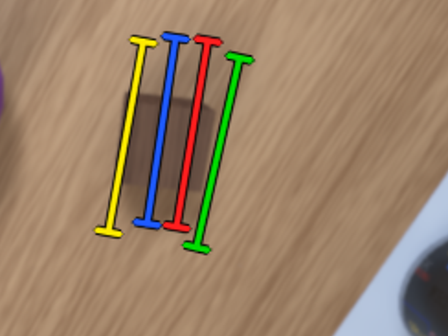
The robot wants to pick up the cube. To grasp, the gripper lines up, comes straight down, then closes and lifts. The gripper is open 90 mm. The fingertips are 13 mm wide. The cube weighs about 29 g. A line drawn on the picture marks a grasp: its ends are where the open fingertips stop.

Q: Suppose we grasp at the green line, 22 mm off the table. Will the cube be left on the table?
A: Yes
